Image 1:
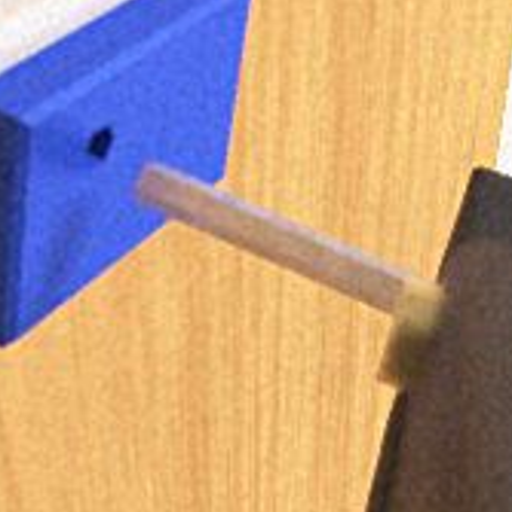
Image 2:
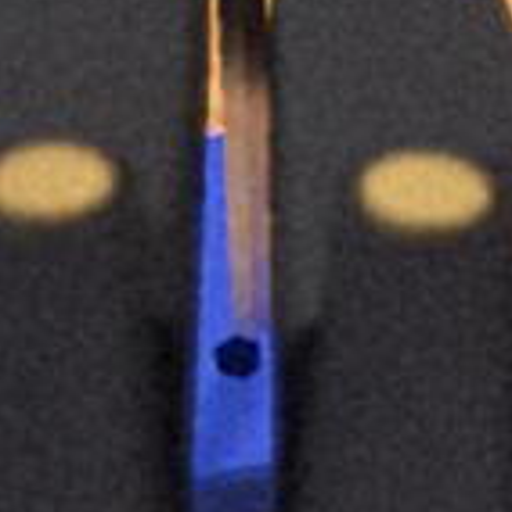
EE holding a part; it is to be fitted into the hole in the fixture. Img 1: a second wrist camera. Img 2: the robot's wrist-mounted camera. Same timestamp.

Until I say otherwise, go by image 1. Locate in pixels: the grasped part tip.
(143,180)
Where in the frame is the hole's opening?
(99,147)
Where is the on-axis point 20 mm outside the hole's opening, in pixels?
(313,243)
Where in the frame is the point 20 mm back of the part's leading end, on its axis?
(358,275)
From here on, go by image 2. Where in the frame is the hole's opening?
(238,356)
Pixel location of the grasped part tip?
(254,319)
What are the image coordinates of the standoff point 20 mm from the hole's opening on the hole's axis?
(237,187)
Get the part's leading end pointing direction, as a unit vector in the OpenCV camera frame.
[0.06, 0.77, 0.63]
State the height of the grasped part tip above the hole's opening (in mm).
4 mm
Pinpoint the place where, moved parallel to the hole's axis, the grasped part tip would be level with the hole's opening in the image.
(254,354)
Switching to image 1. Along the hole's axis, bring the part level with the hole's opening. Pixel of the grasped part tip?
(97,160)
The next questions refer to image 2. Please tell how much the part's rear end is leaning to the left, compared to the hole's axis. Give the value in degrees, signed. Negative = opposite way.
1.4
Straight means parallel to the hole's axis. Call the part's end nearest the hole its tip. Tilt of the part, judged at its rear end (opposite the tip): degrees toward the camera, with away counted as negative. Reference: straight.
1.7°
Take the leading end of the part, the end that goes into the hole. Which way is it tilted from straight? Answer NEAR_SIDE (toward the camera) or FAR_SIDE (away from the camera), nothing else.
FAR_SIDE
